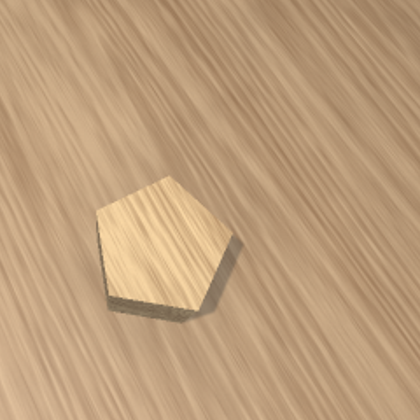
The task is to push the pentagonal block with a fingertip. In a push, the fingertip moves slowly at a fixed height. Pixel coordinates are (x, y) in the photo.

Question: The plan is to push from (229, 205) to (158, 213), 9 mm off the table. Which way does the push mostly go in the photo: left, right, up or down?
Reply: left

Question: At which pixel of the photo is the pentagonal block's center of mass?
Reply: (155, 256)

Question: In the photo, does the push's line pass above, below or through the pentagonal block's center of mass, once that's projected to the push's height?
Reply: Above it

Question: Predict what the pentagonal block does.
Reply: It slides, and turns counterclockwise by about 40° (seen from above).
